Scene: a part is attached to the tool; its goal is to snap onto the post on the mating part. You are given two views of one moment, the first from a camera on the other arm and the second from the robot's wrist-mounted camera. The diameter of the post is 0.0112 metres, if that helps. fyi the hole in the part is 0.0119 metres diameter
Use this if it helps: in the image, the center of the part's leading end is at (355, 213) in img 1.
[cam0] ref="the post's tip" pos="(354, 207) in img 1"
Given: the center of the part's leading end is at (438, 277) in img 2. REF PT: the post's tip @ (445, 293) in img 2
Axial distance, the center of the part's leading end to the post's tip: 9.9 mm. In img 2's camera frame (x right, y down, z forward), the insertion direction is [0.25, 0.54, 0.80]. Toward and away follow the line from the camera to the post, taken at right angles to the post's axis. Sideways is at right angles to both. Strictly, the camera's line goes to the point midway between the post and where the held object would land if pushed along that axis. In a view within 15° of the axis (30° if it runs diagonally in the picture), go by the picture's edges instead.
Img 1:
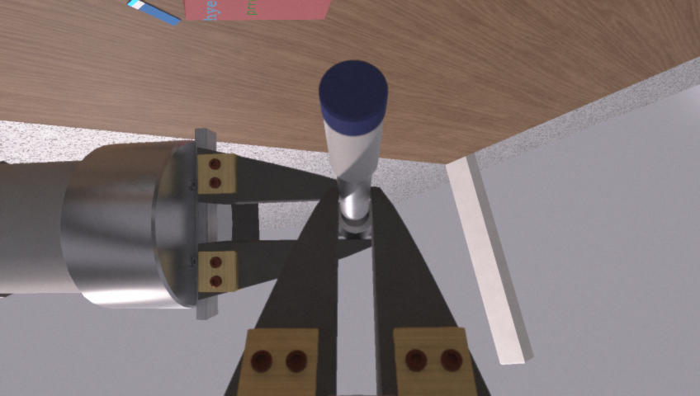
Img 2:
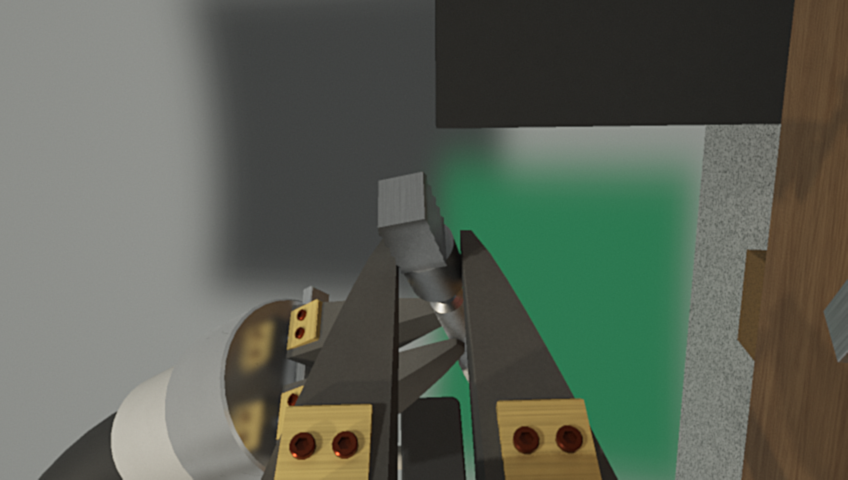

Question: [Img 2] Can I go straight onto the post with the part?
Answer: Yes. It's lined up and straight, so push it straight on.
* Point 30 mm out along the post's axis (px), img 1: (354, 224)
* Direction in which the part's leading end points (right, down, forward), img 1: [-0.02, -0.29, -0.96]
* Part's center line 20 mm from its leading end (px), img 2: (420, 240)
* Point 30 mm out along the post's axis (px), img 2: (420, 240)
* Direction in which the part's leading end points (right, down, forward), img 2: [0.26, 0.54, 0.80]
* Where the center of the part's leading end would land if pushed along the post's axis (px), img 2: (445, 292)
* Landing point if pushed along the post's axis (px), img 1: (355, 207)

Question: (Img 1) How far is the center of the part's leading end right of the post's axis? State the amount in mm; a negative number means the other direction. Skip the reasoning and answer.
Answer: 0
